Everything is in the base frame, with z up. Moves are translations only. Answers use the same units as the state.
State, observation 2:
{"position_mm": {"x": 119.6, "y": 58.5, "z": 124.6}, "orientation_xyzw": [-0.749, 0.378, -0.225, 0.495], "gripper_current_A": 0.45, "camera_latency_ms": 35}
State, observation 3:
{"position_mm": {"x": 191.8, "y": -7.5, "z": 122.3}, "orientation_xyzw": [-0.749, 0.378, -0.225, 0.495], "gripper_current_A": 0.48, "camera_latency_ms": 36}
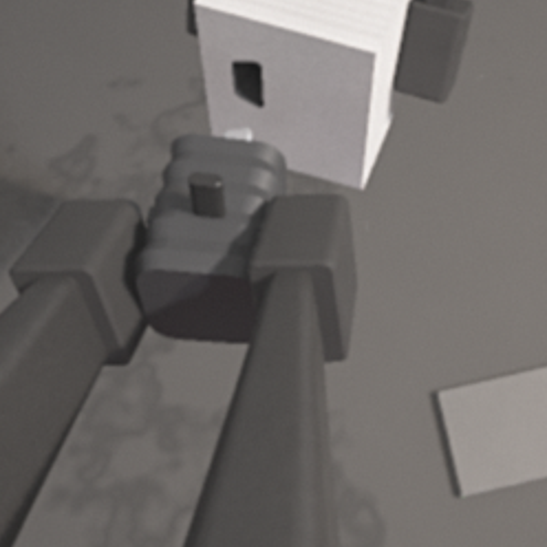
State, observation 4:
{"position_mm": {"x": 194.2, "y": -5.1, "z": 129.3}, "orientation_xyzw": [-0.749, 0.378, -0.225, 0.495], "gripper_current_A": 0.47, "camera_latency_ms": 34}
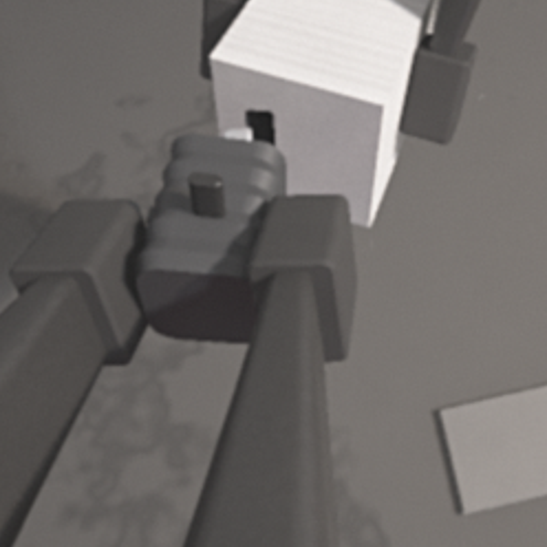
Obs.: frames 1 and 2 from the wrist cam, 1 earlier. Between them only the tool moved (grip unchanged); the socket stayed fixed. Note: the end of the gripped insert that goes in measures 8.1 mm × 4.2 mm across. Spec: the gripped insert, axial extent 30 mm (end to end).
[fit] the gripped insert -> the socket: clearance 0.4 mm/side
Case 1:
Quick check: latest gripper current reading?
0.47 A

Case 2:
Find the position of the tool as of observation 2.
{"x": 119.6, "y": 58.5, "z": 124.6}

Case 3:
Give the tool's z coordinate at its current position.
129.3 mm

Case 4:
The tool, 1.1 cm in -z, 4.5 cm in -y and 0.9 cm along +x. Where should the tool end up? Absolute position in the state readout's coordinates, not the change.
{"x": 203.2, "y": -50.1, "z": 118.3}
